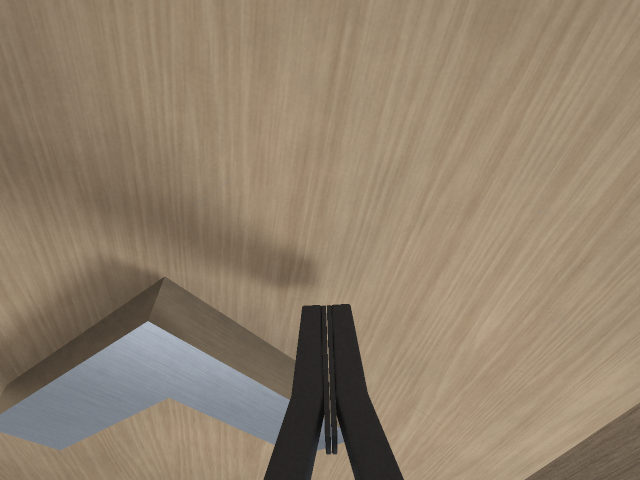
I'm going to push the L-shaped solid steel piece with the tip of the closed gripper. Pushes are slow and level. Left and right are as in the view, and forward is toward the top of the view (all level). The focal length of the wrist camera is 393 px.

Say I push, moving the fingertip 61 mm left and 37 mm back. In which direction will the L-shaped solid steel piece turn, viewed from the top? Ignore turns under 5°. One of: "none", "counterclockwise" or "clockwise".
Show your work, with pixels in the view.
The push goes from (326, 316) to (144, 387).
In the view, it goes mostly left.
The center of mass is at (176, 386). Projected to the push's height, it's at (174, 393).
The push's line passes above the center of mass.
Pushing left, above the center of mass, turns it counterclockwise.
Answer: counterclockwise

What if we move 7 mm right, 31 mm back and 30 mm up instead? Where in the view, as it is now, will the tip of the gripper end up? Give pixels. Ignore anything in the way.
(353, 478)

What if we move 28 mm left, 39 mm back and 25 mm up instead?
(231, 471)

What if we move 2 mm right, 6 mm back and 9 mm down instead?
(333, 305)
